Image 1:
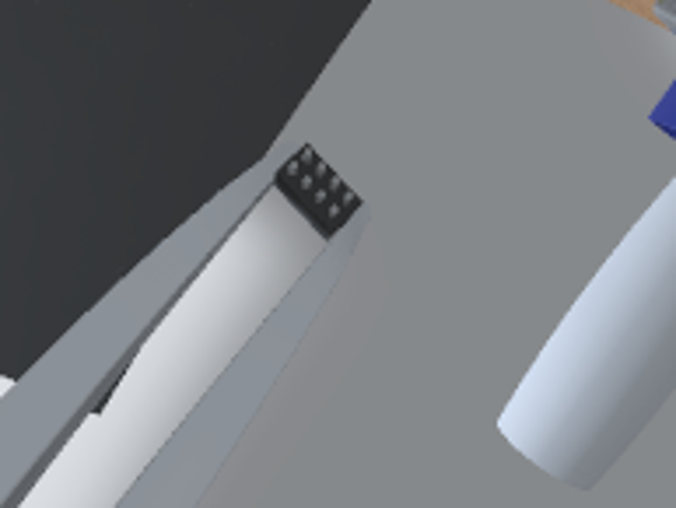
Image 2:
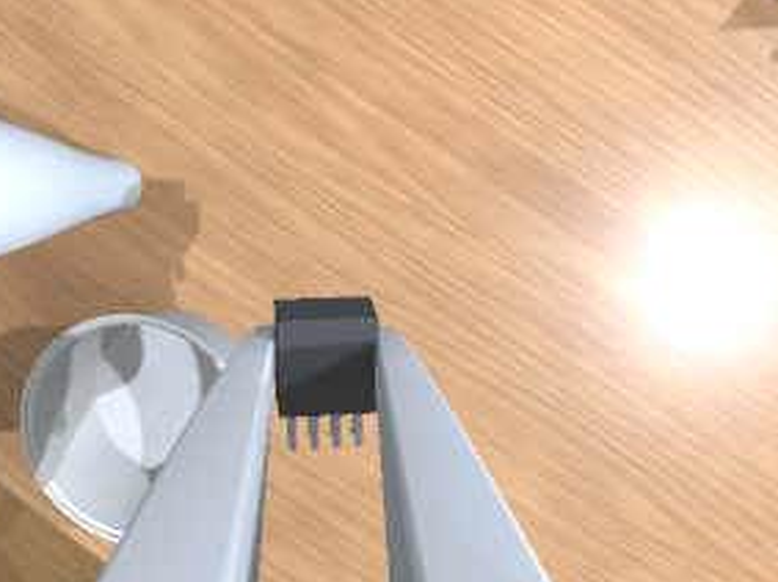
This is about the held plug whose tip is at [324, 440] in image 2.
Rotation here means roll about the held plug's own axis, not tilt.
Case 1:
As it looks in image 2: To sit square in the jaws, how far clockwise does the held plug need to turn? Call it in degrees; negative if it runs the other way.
6.7
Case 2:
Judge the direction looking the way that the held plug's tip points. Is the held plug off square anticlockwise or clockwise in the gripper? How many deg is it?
anticlockwise, 6.7 deg
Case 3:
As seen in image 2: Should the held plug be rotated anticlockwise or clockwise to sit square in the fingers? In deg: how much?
clockwise, 6.7 deg
